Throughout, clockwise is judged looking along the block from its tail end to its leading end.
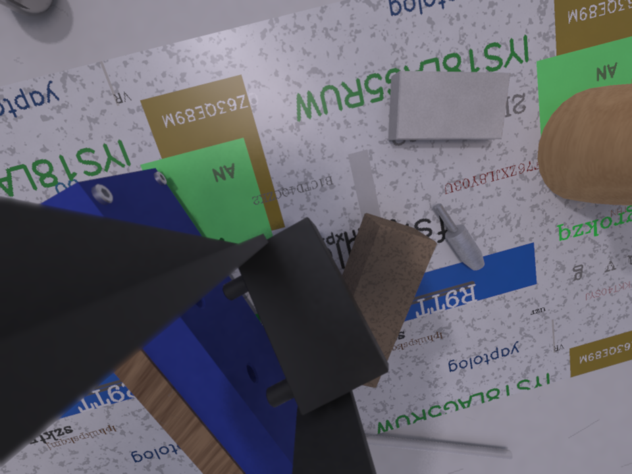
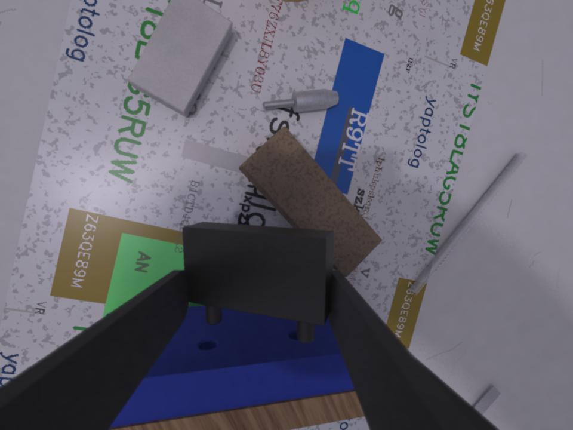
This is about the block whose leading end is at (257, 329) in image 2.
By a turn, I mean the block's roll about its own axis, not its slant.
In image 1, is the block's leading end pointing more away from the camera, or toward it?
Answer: Away

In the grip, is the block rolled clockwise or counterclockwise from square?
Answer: Clockwise
